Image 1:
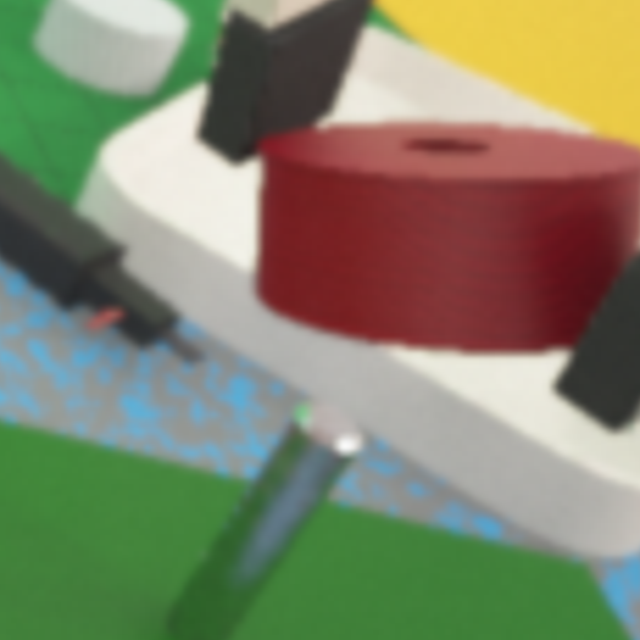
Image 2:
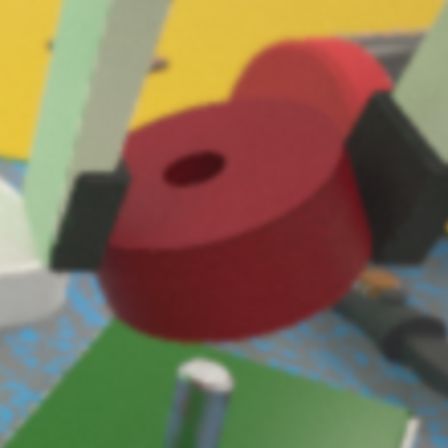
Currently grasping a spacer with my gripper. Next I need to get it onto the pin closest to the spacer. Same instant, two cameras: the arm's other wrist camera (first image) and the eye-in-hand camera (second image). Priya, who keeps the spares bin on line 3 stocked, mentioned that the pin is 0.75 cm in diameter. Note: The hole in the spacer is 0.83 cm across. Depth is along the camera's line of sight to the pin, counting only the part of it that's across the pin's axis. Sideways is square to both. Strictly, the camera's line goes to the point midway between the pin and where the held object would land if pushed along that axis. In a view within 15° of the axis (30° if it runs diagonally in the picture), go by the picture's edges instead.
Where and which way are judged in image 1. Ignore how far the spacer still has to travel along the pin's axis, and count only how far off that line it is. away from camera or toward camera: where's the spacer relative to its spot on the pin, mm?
away from camera, 2 mm
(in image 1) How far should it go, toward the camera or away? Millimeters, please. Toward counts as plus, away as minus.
+2 mm
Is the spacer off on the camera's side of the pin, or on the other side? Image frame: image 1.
the other side
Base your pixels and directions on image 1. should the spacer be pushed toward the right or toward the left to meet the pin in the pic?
toward the left
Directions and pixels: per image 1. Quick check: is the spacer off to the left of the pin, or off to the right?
It's off to the right.
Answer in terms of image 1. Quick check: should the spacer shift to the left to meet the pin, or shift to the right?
It should shift to the left.
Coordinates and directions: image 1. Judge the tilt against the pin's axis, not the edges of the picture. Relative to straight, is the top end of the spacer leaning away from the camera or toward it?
It leans 8 degrees away from the camera.
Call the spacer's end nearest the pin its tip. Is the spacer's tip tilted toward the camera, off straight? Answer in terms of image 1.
Yes.
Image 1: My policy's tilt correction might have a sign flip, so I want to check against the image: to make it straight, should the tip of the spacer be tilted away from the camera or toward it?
The tip should be tilted away from the camera.
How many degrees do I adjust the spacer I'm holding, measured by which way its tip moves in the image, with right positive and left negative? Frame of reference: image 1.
-26°
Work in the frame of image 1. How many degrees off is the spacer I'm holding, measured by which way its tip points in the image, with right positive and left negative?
26°
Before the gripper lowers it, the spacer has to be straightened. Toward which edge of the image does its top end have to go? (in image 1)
Right
